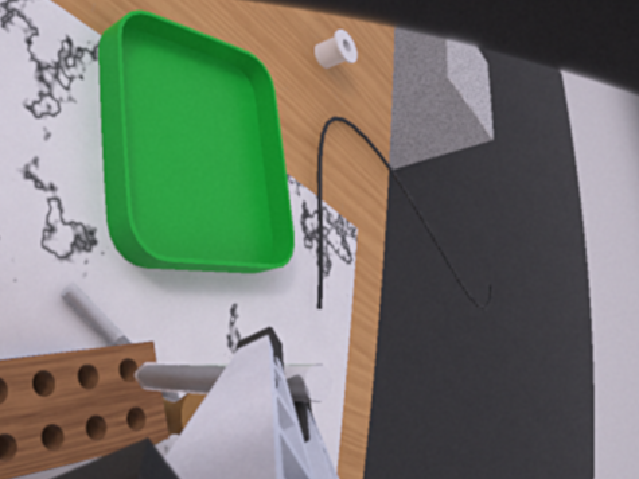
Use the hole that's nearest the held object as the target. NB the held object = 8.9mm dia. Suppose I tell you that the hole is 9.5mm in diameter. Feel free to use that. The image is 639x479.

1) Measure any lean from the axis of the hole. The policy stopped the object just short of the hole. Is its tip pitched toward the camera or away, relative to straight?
Its tip is pitched away from the camera.
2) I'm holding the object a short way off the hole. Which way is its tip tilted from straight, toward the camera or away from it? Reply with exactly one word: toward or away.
away
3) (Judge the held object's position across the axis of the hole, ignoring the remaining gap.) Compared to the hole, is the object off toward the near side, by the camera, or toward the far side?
Toward the far side, 1.0 mm.
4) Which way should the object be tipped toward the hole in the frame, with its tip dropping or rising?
dropping
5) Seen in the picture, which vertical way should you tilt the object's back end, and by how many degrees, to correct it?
Up, 5°
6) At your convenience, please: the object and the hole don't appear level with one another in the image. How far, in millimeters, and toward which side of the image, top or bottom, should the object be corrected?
Toward the top, 1.5 mm
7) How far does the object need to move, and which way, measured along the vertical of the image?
1.5 mm toward the top
